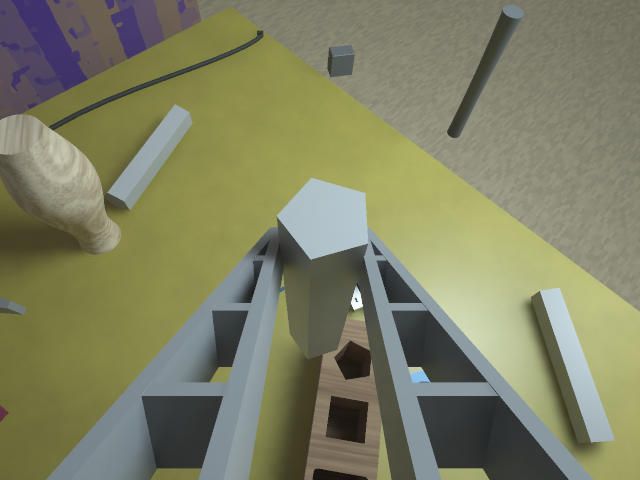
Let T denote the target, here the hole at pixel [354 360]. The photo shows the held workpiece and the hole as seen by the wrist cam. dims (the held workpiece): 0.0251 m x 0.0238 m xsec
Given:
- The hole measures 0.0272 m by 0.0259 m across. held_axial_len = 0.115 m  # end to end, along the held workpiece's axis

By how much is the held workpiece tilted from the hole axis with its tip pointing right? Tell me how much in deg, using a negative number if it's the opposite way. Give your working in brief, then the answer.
Tip at (315, 334)
50 mm back along its center line: (318, 300)
If it were straight, that would be at (322, 300)
The difference has a component of 3.7 px left
At about 2.49 px/mm, that's 3.7 / 2.49 = 1.5 mm
Its upper end leans asin(1.5 / 50) = 2° that way, so its tip points right
Answer: +2
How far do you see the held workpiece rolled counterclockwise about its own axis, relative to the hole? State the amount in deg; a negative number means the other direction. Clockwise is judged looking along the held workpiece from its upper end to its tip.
+9
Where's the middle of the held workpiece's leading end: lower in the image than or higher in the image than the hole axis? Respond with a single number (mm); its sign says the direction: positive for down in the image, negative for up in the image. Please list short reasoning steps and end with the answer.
Tip at (315, 334), hole at (354, 360)
Gap along the axis ≈ 84.6 mm
Pushed straight in, it lands at (309, 368)
Its miss has a component of 7.8 px down in the image
Scale that way ≈ 1.49 px/mm
Offset = 7.8 / 1.49 = 5.2 mm
Answer: +5.2
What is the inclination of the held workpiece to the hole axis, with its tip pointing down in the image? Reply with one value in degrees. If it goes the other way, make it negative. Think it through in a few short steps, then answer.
Tip at (315, 334)
50 mm back along its center line: (318, 300)
If it were straight, that would be at (322, 300)
The difference has a component of 0.5 px down in the image
At about 2.37 px/mm, that's 0.5 / 2.37 = 0.2 mm
Its upper end leans asin(0.2 / 50) = 0° that way
Answer: 0
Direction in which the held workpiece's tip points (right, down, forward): [-0.03, 0.47, 0.88]
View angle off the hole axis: 15°
